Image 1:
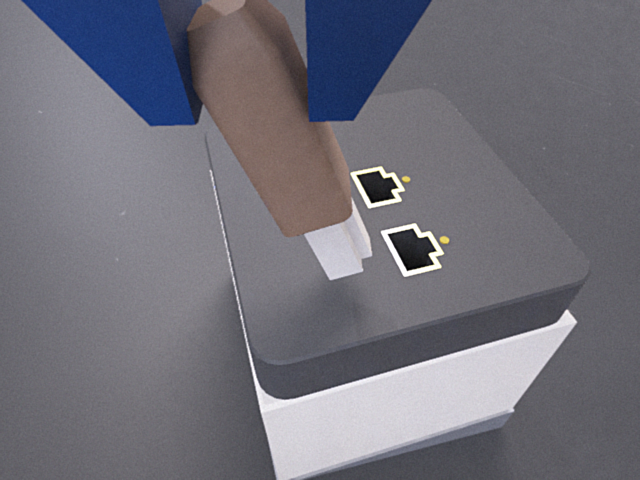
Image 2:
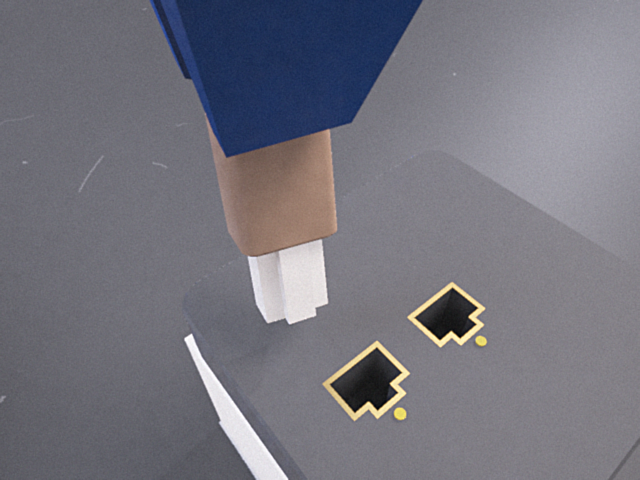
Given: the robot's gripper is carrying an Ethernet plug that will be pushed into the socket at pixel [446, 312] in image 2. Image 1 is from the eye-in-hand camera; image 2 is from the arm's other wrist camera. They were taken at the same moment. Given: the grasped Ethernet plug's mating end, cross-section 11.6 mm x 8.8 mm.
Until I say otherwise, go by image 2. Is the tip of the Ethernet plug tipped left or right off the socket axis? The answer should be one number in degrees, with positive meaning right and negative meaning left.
8
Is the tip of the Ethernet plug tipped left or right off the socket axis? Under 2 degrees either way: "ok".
right
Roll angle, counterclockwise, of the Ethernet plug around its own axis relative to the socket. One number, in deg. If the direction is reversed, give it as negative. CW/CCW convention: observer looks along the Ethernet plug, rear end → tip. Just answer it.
-14
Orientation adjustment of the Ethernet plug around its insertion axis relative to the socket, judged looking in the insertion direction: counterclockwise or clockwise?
counterclockwise
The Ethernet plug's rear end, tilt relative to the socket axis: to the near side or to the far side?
far side
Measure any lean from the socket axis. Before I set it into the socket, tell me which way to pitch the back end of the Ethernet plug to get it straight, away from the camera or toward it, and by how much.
Toward the camera by 20°
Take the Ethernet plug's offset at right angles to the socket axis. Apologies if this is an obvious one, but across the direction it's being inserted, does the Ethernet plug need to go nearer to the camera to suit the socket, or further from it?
further
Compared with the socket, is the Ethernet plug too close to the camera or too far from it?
Too close
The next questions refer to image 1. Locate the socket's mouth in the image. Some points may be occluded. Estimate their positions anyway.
(375, 186)
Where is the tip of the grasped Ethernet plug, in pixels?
(344, 255)
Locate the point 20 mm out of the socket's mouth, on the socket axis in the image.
(382, 119)
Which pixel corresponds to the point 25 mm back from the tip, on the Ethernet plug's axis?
(295, 158)
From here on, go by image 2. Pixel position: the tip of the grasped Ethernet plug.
(291, 304)
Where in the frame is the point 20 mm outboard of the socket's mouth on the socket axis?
(469, 248)
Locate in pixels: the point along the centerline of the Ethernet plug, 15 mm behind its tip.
(281, 232)
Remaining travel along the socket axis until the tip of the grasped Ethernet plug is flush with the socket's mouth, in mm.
7.8 mm
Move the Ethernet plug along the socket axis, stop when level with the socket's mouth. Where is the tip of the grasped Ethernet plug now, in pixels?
(294, 327)
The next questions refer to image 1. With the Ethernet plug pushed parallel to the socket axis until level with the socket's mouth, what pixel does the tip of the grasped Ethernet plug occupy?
(343, 278)
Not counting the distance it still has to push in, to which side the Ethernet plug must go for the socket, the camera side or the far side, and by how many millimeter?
To the far side, 30.2 mm.
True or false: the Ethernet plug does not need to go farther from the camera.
False
